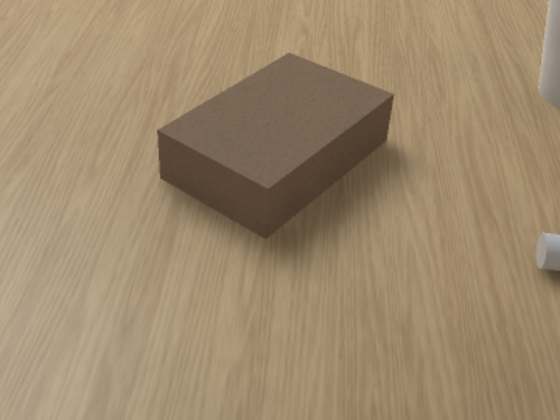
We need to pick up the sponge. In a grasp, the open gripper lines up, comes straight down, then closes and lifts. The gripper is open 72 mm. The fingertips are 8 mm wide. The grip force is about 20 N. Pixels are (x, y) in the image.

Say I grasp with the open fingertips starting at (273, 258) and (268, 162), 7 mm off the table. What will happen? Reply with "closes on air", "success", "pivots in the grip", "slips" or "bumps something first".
bumps something first
